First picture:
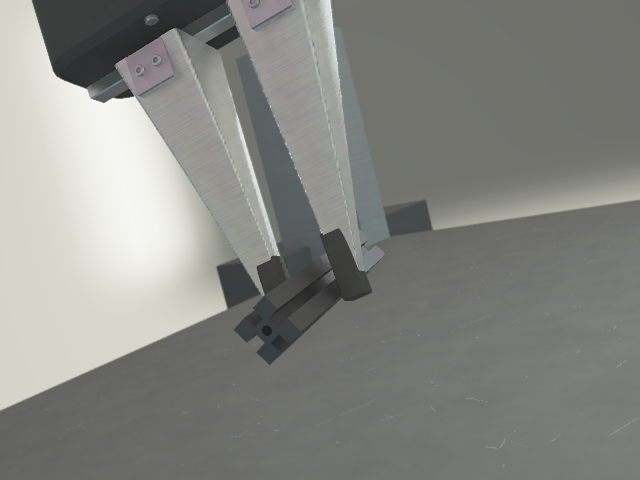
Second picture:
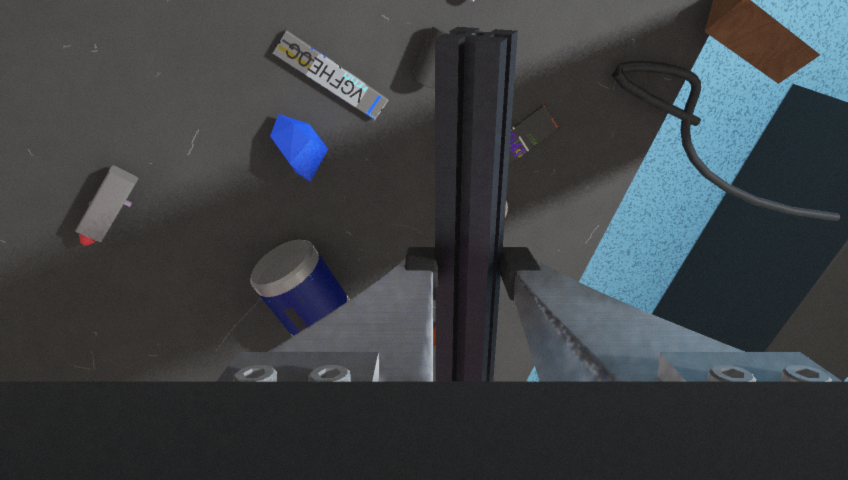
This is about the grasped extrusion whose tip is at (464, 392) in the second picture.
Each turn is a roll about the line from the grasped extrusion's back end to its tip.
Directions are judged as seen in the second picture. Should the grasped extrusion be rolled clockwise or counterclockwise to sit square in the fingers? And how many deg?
Counterclockwise, 22°

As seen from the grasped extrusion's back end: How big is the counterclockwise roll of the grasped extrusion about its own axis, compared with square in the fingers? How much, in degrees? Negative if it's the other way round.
-22

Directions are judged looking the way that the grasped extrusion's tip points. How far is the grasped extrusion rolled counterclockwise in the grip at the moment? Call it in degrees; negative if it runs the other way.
-22

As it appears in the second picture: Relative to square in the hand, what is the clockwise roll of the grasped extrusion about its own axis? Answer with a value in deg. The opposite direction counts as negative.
22

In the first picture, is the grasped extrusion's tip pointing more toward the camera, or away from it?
Toward
